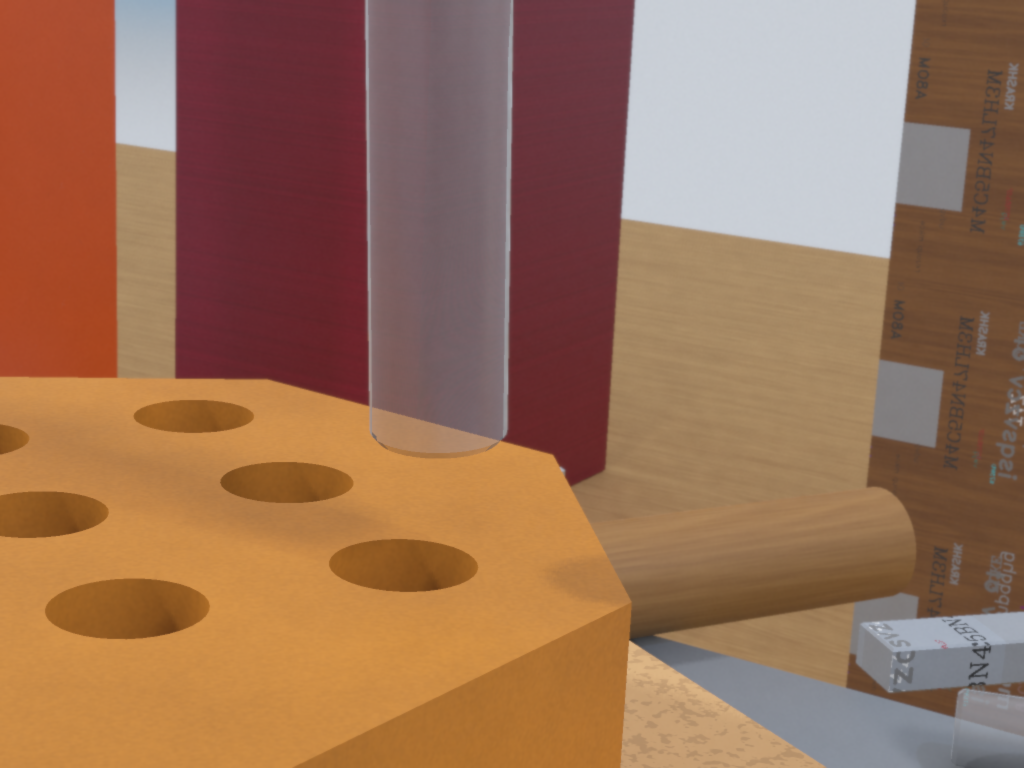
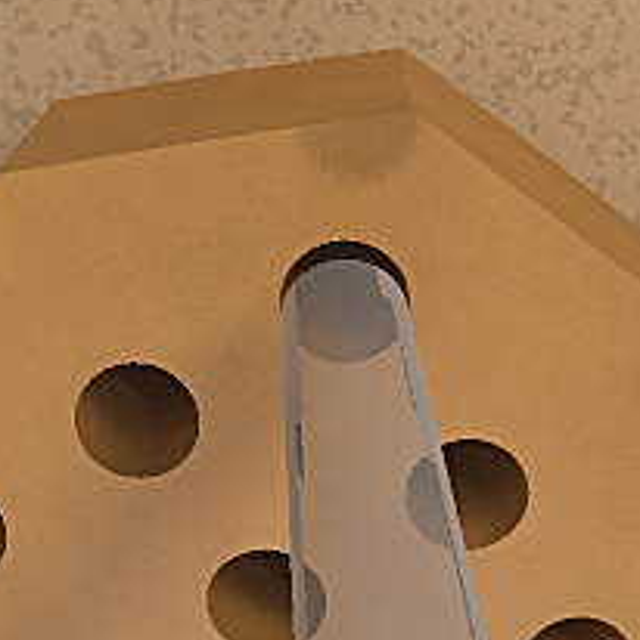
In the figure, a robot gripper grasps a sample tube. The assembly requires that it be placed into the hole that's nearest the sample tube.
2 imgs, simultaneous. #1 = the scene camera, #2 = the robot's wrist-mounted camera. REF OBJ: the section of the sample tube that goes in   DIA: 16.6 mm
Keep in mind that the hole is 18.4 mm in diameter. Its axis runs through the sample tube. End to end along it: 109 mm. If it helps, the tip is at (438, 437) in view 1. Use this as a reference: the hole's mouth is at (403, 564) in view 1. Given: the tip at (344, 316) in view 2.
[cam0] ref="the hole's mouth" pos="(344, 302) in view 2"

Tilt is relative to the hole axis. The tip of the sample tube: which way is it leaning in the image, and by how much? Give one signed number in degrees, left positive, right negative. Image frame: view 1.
-2°

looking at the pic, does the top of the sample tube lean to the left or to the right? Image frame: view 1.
left
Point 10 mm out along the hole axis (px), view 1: (406, 487)
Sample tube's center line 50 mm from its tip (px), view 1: (439, 18)
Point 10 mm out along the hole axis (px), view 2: (344, 326)
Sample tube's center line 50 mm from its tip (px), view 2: (368, 493)
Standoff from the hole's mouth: 16.5 mm
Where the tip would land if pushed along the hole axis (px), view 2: (344, 277)
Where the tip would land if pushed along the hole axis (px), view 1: (433, 565)
